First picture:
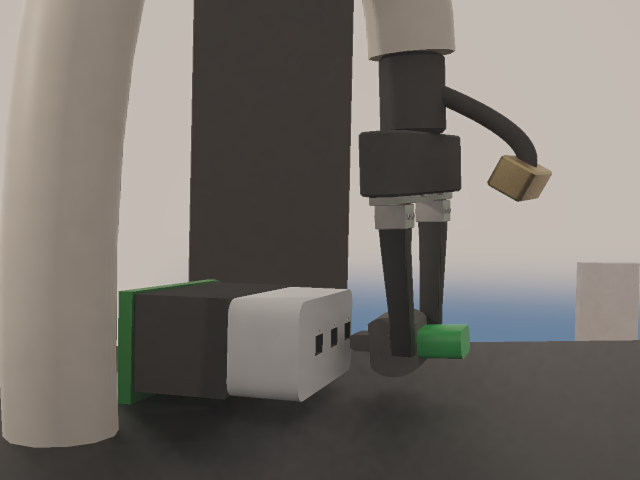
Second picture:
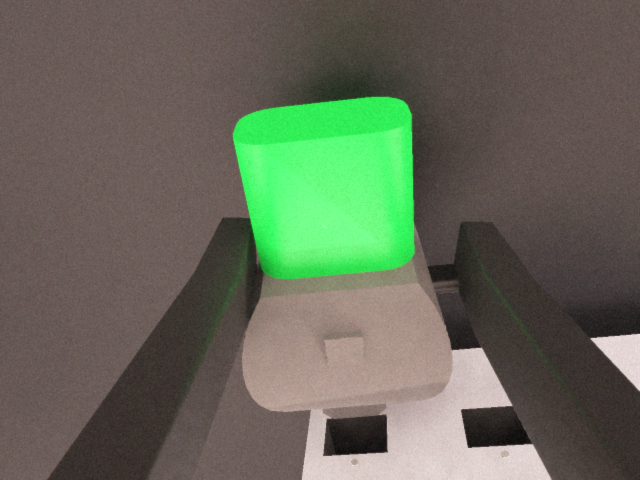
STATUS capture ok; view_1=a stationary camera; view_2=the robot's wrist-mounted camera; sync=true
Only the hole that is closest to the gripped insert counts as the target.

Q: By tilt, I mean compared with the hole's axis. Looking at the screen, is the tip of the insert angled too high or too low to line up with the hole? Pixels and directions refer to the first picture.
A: Too low
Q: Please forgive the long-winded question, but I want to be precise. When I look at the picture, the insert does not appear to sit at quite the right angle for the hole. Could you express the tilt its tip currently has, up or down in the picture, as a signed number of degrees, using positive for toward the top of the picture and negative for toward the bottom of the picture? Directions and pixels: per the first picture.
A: -3.0°
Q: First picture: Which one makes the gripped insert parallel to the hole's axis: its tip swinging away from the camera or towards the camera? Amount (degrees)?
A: towards, 5.1°
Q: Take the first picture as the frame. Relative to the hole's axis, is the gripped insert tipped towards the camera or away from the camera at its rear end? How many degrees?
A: towards, 5.1°
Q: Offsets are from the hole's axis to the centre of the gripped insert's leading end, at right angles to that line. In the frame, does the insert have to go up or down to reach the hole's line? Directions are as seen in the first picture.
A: It has to go up in the frame.
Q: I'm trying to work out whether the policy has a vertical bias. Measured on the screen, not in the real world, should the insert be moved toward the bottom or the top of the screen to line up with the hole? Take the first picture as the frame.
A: Top
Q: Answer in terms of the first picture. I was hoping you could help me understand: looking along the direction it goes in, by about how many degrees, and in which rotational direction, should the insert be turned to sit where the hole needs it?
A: 4.7° clockwise
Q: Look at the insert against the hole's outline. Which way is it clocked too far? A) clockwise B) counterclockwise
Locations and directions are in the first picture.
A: B
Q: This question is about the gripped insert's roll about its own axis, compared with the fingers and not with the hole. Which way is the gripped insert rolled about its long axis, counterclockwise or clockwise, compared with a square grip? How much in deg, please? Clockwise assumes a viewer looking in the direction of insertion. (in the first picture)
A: counterclockwise, 0.5°
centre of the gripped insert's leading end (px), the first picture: (352, 340)
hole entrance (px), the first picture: (347, 330)
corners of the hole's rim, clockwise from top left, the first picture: (344, 323), (350, 321), (350, 338), (344, 340)
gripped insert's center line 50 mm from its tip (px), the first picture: (414, 341)
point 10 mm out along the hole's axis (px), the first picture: (359, 331)
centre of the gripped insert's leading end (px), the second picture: (354, 404)
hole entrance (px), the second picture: (355, 434)
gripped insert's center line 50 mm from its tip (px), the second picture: (338, 269)
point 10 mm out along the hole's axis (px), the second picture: (350, 410)
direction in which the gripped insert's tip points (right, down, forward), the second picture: [0.11, 0.84, 0.54]
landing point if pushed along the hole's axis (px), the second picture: (356, 414)
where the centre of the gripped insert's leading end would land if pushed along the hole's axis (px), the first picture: (347, 340)
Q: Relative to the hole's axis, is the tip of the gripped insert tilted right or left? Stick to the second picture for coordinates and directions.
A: left
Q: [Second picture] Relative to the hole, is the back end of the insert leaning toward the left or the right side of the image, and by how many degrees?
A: Toward the right side, 3.8 degrees
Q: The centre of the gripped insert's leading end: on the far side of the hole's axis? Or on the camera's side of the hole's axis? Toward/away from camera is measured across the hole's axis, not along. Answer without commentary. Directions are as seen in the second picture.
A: far side
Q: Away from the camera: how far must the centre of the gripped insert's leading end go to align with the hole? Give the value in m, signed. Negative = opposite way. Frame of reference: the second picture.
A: -0.0073
